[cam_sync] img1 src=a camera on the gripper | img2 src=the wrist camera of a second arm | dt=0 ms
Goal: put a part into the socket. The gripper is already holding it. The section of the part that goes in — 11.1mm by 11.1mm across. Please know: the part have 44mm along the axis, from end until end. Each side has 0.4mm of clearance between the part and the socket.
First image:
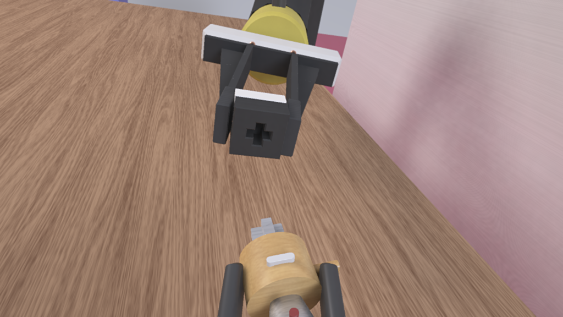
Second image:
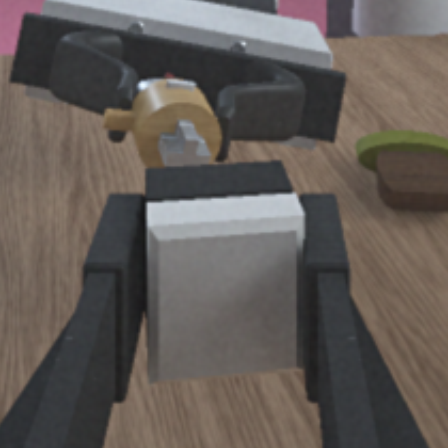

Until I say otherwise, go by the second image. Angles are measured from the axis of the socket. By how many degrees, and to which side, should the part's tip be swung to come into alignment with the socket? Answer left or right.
6.2 degrees, left
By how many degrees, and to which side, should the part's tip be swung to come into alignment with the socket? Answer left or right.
6.2 degrees, left
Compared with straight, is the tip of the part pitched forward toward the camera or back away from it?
The tip is pitched back away from the camera.
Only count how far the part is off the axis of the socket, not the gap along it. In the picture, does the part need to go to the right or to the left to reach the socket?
It needs to go to the right.
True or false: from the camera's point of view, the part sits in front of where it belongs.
False
